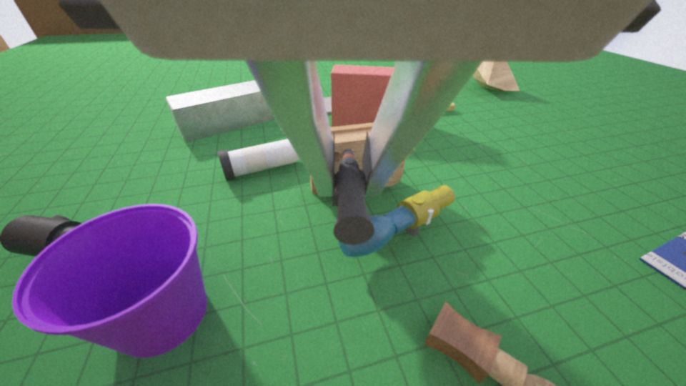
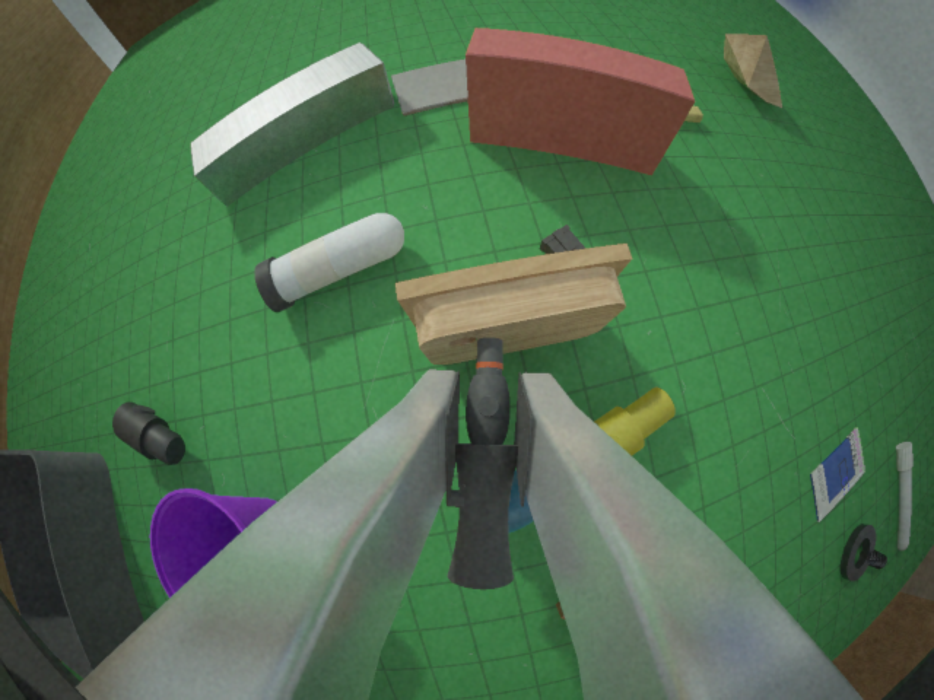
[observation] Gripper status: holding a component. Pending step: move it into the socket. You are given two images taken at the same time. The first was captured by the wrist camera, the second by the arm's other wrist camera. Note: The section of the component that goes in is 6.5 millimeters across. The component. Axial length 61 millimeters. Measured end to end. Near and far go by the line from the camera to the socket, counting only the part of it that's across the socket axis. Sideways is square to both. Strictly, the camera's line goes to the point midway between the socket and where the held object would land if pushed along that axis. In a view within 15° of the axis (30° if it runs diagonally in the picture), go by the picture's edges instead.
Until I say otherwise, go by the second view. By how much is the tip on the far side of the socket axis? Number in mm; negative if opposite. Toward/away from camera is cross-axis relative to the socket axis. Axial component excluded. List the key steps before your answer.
The second view: tip at x=490, y=340, socket at x=462, y=341
The first view: tip at x=347, y=153, socket at x=335, y=157
Let g be the gap along the axis, d the offset away from the second view's camera, and s the offset to the right in the second view
s ≈ 7.1 mm
In the second view it looks 1.1 mm out along the axis: 0.97 g + 0.23 d - 0.01 s = 1.1
In the first view it looks 0.8 mm out along the axis: 0.57 g + 0.78 d + 0.25 s = 0.8
Solving: g = 1.8 mm, d = -2.6 mm
Answer: -2.6

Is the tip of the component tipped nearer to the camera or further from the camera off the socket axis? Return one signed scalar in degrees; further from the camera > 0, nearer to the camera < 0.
2
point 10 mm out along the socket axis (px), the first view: x=339, y=167
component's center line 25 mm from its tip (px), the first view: x=349, y=179
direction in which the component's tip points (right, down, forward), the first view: [-0.03, -0.63, 0.78]
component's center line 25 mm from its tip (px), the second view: x=486, y=439
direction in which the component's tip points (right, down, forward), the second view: [0.04, -0.97, 0.23]
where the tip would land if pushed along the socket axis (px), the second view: x=488, y=334
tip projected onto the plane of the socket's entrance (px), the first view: x=346, y=152
